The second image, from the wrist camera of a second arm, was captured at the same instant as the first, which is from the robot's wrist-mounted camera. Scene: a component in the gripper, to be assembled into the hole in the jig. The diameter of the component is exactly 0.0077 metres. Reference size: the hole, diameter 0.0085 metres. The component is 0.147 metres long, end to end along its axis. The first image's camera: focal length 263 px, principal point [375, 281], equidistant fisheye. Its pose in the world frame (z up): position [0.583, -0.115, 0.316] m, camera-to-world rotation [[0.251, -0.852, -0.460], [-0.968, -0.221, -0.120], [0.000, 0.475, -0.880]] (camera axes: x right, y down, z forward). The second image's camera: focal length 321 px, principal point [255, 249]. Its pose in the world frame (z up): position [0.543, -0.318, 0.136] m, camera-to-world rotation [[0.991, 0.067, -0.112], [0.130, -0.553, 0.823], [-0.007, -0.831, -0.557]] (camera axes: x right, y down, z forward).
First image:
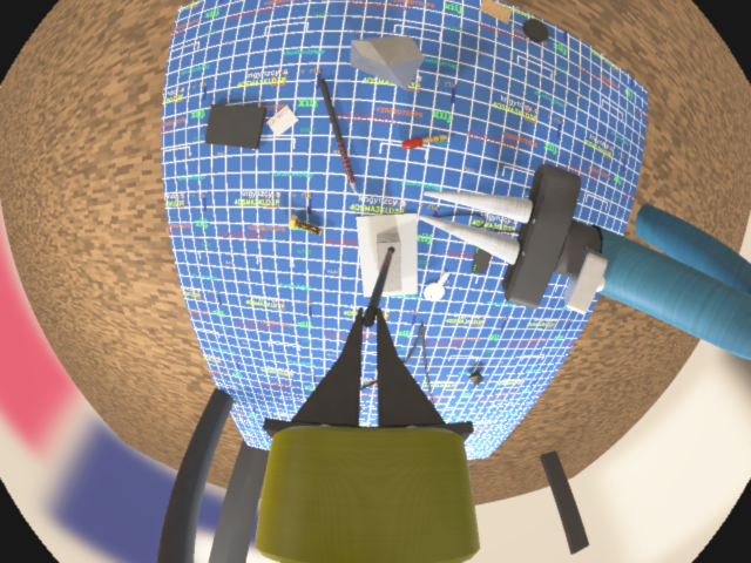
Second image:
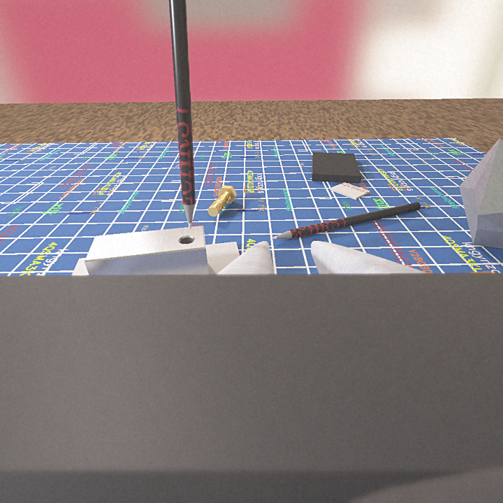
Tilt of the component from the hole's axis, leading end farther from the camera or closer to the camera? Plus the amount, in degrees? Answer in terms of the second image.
8° closer
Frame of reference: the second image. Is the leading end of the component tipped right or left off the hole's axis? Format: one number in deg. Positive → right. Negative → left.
-4
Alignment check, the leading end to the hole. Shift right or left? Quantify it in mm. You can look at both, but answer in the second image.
3.1 mm left
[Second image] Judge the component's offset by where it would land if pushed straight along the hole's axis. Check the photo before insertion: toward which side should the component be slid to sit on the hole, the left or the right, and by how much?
The left, 3.1 mm
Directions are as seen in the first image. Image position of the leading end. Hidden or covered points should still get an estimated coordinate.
[390, 250]
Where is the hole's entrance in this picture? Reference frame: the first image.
[391, 250]
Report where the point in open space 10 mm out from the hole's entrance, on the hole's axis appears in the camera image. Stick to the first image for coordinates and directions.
[391, 253]
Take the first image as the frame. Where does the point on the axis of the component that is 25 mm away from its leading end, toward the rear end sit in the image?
[388, 257]
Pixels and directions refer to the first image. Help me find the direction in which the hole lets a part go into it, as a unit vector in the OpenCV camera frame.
[0.00, -0.48, 0.88]
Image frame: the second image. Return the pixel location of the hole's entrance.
[186, 239]
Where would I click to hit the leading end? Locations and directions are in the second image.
[190, 229]
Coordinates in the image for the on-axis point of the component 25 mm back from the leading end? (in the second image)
[188, 187]
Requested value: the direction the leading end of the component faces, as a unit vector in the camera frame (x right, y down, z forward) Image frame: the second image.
[-0.03, 0.91, 0.42]
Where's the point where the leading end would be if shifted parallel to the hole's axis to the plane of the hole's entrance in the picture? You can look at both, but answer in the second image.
[191, 238]
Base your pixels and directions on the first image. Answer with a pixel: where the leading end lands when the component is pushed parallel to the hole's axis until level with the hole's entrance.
[390, 248]
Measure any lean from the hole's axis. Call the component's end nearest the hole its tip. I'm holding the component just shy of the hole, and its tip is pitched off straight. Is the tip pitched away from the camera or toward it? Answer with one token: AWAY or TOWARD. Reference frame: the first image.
AWAY
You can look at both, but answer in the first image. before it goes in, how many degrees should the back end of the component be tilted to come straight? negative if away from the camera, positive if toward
-5°
